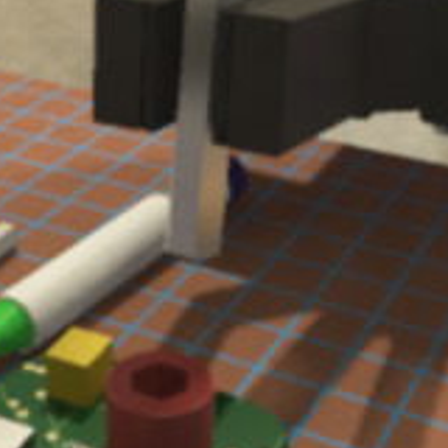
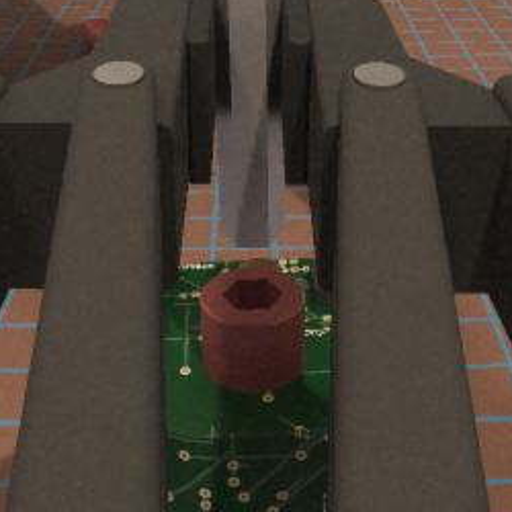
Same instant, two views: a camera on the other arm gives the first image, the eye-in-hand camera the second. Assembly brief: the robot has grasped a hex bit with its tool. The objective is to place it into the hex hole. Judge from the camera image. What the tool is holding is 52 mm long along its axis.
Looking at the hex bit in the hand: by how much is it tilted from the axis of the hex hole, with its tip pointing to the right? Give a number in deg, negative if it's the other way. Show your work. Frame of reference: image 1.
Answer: Tip at [192, 250]
30 mm back along its center line: [209, 48]
If it were straight, that would be at [196, 56]
The difference has a component of 13.7 px to the right
At about 7.35 px/mm, that's 13.7 / 7.35 = 1.9 mm
Its upper end leans asin(1.9 / 30) = 4° that way, so its tip points to the left
=> -4
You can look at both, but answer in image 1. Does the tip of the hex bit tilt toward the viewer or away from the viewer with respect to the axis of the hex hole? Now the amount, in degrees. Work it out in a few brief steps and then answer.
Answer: Tip at [192, 250]
30 mm back along its center line: [209, 48]
If it were straight, that would be at [196, 56]
The difference has a component of 9.7 px away from the viewer
At about 2.5 px/mm, that's 9.7 / 2.5 = 3.9 mm
Its upper end leans asin(3.9 / 30) = 7° that way, so its tip points toward the viewer
=> Toward, 7°
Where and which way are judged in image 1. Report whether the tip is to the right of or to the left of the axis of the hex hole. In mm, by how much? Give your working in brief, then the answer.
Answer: Tip at [192, 250], hex hole at [159, 380]
Gap along the axis ≈ 16.3 mm
Pushed straight in, it lands at [190, 344]
Its miss has a component of 29.9 px to the right
Scale that way ≈ 6.74 px/mm
Offset = 29.9 / 6.74 = 4.4 mm
=> Right, 4.4 mm
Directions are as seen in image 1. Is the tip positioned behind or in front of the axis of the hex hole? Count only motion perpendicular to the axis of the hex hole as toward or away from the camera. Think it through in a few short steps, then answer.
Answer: Image 1: tip at [192, 250], hex hole at [159, 380]
Image 2: tip at [252, 232], hex hole at [252, 294]
Let g be the gap along the axis, d the offset away from image 1's camera, and s the offset to the right in image 1
s ≈ 4.4 mm
In image 1 it looks 18.7 mm out along the axis: 0.81 g + 0.59 d - 0.01 s = 18.7
In image 2 it looks 8.0 mm out along the axis: 0.84 g - 0.49 d - 0.24 s = 8.0
Solving: g = 16.3 mm, d = 9.4 mm
=> Behind
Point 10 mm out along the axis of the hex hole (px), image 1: [160, 322]
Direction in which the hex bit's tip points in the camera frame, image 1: [-0.07, 0.95, 0.31]
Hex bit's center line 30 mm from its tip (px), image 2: [248, 34]
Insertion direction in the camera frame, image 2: [0.03, 0.96, 0.29]
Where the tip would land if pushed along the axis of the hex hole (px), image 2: [255, 336]
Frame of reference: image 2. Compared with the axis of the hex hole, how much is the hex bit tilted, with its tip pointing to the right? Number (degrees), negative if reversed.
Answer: 0
